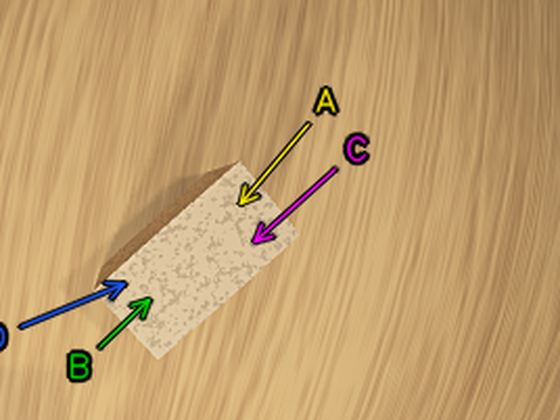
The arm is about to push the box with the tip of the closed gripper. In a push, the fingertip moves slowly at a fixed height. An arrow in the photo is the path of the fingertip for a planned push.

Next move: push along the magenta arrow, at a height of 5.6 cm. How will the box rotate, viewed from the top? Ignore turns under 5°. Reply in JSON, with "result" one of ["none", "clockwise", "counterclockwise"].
{"result": "clockwise"}
